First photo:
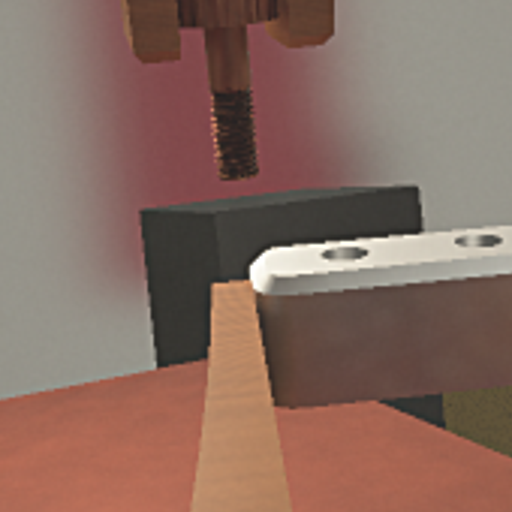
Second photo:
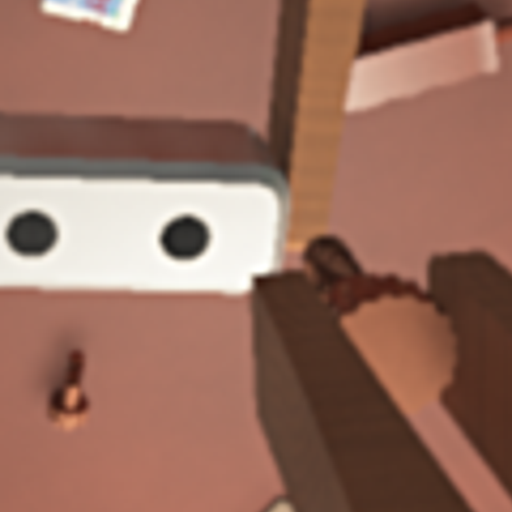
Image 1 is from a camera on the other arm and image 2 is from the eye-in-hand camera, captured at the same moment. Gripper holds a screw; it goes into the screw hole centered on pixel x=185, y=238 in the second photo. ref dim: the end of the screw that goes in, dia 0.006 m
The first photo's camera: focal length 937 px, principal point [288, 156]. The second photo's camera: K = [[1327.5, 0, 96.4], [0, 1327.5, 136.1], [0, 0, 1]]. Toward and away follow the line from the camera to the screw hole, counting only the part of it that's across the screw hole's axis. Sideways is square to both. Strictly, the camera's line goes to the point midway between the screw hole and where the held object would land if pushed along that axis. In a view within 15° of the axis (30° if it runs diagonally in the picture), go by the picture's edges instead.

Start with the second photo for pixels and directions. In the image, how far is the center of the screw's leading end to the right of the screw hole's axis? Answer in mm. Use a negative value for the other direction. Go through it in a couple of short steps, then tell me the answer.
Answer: Tip at [324, 255], screw hole at [185, 238]
Gap along the axis ≈ 14.0 mm
Pushed straight in, it lands at [299, 207]
Its miss has a component of 117.1 px right
Scale that way ≈ 7.64 px/mm
Offset = 117.1 / 7.64 = 15.3 mm
=> 15.3
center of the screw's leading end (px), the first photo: [238, 175]
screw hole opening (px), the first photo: [344, 253]
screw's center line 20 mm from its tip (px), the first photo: [225, 30]
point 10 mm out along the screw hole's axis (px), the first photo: [340, 187]
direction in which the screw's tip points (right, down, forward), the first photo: [0.08, 0.97, 0.23]
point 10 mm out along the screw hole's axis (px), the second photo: [196, 273]
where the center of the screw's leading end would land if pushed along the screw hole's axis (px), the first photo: [246, 273]
